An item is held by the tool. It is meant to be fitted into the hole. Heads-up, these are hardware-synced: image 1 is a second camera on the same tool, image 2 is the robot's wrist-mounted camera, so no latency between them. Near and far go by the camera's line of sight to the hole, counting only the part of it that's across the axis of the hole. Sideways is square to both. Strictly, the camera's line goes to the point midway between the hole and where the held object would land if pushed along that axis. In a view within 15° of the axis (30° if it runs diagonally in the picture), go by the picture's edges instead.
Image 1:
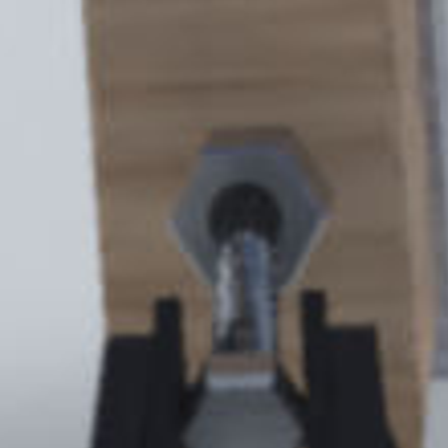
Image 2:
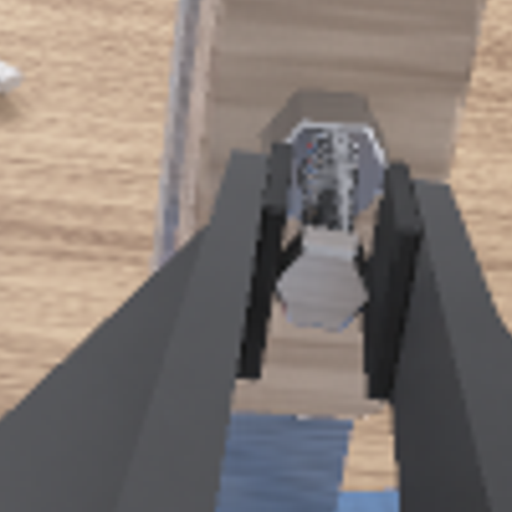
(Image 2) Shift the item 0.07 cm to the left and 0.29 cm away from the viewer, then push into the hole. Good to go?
No. Tilt the item's back end 4.9 degrees to the right and 7.7 degrees away from the viewer, pivoting on its tip. Then make that move, and slide it straight in.
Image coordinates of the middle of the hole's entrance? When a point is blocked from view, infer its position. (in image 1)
[245, 220]
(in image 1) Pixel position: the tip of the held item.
[247, 260]
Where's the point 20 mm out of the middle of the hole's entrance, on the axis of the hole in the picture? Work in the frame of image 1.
[206, 307]
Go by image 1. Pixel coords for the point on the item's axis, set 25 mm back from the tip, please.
[243, 419]
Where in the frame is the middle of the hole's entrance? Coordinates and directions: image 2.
[328, 175]
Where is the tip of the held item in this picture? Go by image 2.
[332, 152]
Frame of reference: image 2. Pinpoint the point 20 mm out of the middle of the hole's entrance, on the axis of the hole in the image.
[342, 296]
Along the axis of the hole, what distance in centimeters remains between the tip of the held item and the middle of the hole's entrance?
0.05 cm
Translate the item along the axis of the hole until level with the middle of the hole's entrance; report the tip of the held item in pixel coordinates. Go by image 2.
[332, 149]
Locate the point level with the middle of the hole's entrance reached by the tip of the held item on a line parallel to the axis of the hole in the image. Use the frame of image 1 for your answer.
[248, 258]
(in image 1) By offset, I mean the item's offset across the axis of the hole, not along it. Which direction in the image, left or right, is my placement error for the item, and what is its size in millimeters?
Right, 1.4 mm
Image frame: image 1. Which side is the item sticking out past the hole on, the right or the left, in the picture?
right
